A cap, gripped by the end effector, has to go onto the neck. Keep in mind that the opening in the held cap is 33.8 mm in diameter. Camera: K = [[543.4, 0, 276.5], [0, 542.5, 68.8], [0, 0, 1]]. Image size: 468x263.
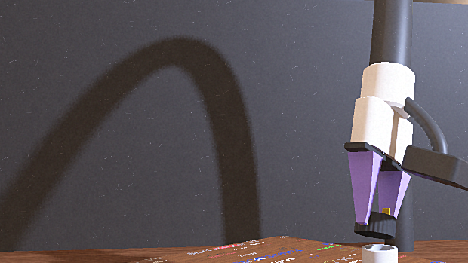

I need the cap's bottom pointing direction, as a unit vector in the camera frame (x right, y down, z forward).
[-0.17, 0.90, -0.41]

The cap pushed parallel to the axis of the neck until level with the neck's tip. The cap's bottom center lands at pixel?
(374, 248)

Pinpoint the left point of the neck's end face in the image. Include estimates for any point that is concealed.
(362, 247)

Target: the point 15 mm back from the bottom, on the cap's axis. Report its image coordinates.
(375, 218)

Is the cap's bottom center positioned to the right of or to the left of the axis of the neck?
left

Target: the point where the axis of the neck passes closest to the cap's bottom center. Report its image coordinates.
(379, 234)

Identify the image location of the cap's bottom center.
(374, 234)

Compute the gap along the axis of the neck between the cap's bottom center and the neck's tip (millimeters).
12 mm

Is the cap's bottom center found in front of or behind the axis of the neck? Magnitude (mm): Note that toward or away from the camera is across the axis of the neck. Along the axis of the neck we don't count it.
Hard to tell from this view: somewhere between 11 mm in front and 9 mm behind. A closer look or another angle would help.

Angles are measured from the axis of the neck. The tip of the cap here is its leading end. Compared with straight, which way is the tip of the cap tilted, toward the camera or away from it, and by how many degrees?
Toward the camera, 18°

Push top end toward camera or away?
toward

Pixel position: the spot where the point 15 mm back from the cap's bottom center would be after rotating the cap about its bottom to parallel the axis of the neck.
(373, 218)

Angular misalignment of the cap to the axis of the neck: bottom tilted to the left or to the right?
left

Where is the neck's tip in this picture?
(379, 247)
